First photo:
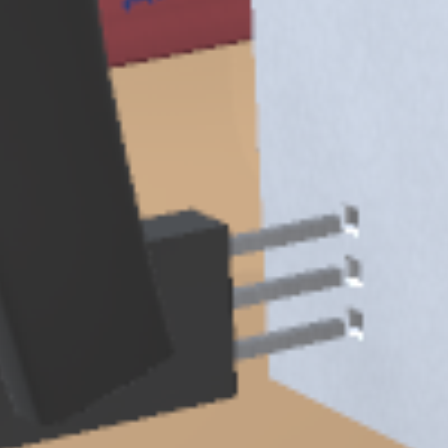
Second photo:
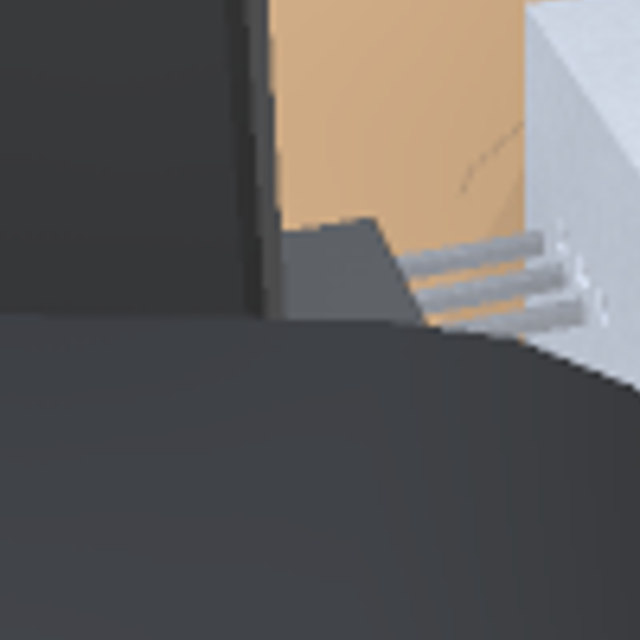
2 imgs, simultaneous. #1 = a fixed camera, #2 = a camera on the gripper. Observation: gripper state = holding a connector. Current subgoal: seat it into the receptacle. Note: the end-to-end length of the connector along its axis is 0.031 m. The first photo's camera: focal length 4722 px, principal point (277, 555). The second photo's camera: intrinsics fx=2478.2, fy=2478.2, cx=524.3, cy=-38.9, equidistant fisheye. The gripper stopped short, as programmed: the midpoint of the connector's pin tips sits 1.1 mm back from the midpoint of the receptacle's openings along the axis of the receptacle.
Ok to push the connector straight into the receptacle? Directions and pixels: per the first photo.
Yes. It's lined up and straight, so guide it straight in.
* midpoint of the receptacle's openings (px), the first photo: (353, 271)
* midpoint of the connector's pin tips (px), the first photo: (339, 275)
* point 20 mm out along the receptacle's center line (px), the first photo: (82, 331)
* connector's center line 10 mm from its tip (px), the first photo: (205, 304)
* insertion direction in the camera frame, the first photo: [0.86, -0.22, 0.46]
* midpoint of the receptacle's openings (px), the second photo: (582, 272)
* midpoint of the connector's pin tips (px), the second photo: (562, 276)
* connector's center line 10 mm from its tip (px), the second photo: (388, 308)
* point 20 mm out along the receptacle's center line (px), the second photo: (229, 336)
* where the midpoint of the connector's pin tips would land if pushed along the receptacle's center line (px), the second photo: (581, 272)
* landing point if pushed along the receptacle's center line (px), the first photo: (354, 272)
